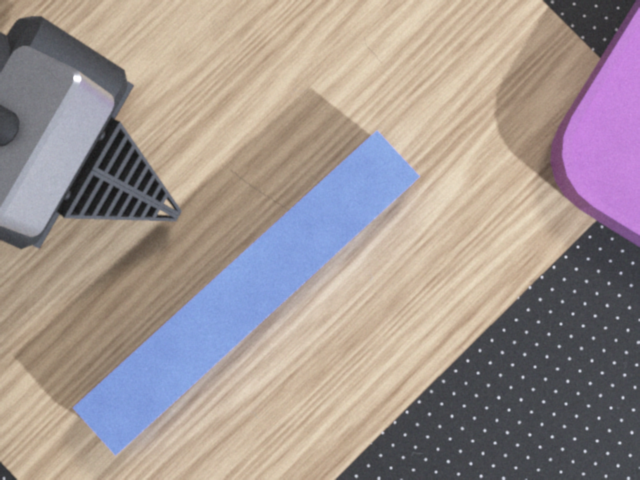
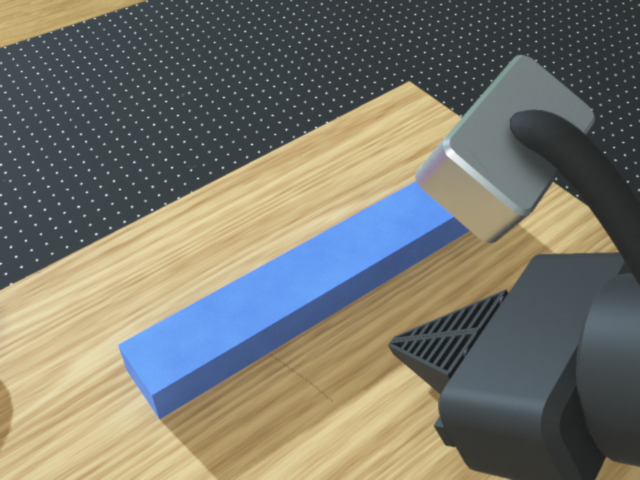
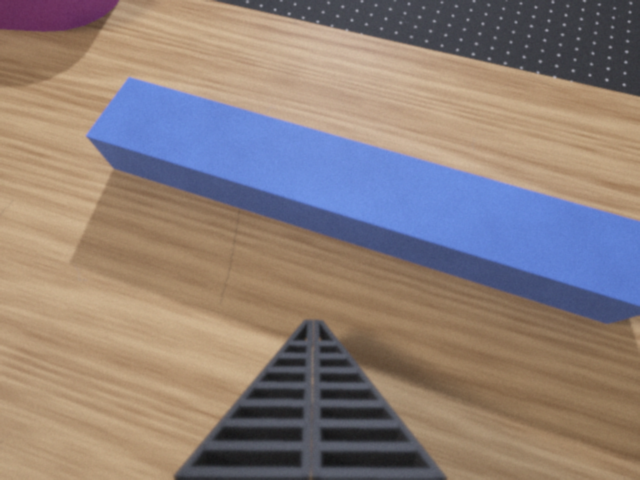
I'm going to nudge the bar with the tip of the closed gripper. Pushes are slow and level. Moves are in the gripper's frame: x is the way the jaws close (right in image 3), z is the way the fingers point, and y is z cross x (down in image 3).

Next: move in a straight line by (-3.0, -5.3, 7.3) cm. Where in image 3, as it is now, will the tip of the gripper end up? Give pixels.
(250, 124)

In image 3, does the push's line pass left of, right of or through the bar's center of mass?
Left of it

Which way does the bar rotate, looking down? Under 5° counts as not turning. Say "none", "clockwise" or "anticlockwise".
clockwise
